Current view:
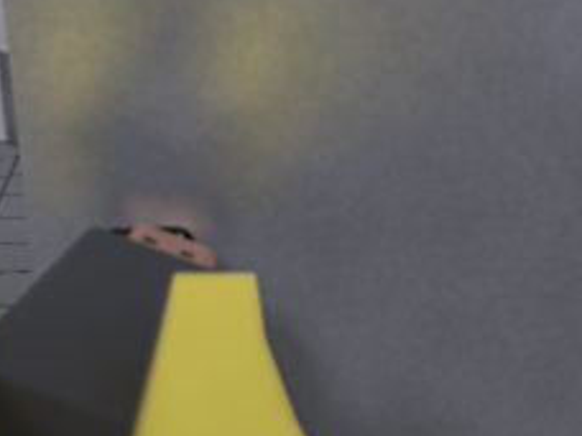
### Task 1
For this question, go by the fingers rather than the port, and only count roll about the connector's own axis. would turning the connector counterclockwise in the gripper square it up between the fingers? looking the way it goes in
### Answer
yes
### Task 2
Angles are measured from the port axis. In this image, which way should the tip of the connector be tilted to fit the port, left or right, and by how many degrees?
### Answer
Left, 10 degrees
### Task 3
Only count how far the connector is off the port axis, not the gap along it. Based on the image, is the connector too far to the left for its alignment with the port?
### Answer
No
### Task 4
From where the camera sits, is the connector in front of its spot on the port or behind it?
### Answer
in front
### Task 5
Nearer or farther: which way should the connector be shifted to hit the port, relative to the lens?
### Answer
Farther
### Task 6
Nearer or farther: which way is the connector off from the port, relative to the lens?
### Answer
Nearer
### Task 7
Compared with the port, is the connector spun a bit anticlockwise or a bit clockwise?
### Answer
clockwise
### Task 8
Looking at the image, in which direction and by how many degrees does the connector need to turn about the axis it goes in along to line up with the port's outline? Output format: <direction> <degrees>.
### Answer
counterclockwise 19
